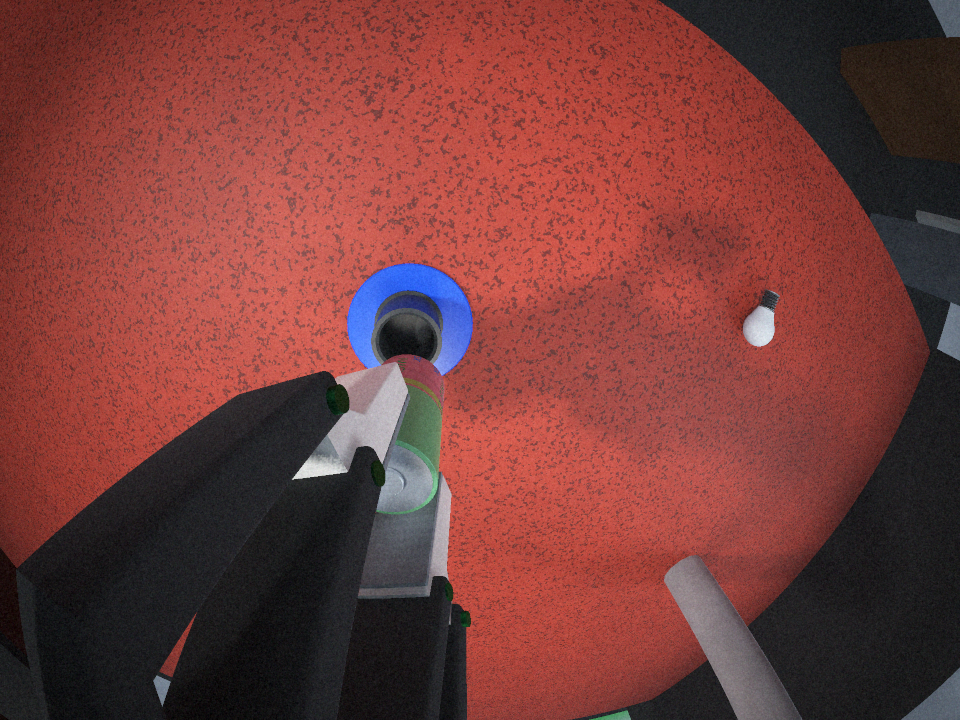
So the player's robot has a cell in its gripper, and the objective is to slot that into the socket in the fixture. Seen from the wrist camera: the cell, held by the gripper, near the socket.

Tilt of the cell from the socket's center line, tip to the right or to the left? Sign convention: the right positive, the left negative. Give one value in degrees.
5
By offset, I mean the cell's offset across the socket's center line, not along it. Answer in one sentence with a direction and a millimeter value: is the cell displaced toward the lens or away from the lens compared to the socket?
It is displaced 0.8 mm away from the lens.
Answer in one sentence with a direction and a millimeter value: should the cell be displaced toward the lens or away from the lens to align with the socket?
It should be displaced 0.8 mm toward the lens.
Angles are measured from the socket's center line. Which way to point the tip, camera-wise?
Away from the camera.
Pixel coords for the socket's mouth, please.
[406, 342]
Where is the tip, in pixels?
[408, 387]
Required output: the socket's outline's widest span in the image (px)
56 px
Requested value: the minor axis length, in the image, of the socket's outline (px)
53 px
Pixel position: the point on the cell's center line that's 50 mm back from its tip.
[386, 480]
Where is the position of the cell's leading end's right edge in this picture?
[444, 391]
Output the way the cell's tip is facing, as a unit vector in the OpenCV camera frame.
[-0.05, -0.40, 0.91]
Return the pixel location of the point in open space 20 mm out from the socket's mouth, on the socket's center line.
[404, 358]
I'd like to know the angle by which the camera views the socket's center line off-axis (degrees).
19°
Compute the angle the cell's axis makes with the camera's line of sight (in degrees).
29°
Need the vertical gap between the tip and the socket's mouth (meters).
0.0452 m
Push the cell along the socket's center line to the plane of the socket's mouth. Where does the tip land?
[411, 344]
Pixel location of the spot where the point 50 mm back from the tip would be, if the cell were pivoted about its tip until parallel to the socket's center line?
[404, 475]
